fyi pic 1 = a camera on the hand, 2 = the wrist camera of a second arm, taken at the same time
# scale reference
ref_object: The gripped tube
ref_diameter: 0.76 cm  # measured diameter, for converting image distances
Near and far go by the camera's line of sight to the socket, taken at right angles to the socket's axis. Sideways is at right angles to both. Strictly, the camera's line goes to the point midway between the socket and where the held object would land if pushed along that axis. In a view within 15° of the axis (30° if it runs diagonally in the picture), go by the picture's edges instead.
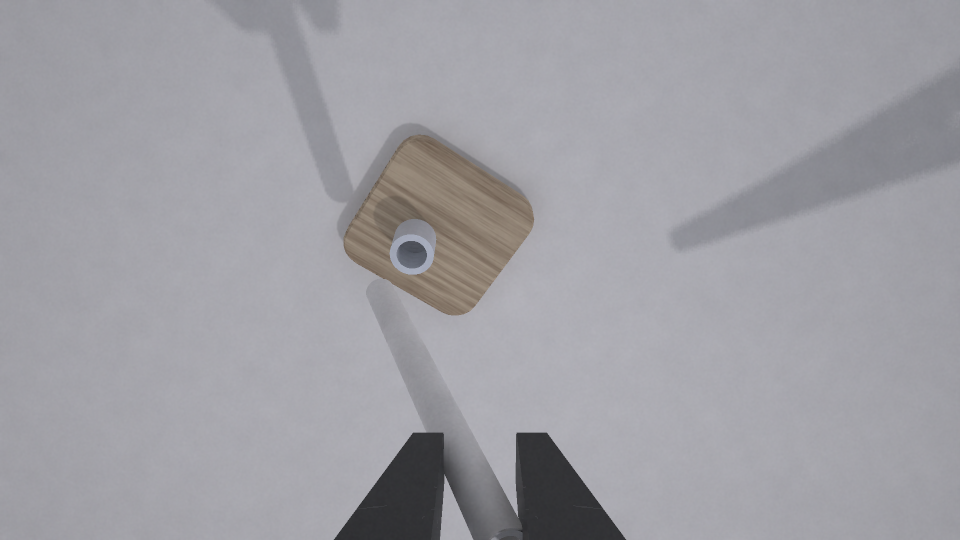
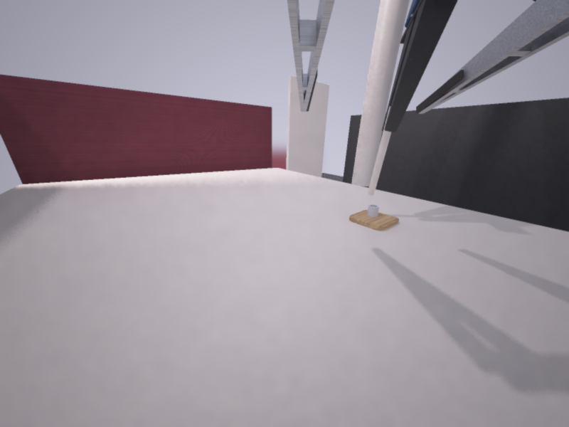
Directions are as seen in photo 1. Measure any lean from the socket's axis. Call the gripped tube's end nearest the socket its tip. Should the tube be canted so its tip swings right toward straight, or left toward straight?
Right

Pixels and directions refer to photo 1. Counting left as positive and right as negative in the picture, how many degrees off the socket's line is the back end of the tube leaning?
-18°

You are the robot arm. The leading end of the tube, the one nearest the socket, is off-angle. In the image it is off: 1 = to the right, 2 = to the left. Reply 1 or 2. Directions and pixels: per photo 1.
2

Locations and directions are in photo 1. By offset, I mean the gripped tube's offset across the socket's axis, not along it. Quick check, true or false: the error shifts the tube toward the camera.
False

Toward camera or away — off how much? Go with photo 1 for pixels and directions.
6.9 mm away from the camera.

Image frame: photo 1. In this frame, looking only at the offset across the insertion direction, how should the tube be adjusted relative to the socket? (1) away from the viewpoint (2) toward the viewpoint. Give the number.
2

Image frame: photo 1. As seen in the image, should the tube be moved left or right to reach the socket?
Right

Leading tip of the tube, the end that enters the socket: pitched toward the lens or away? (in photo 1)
Away

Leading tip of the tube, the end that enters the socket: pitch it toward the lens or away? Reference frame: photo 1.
Toward the lens
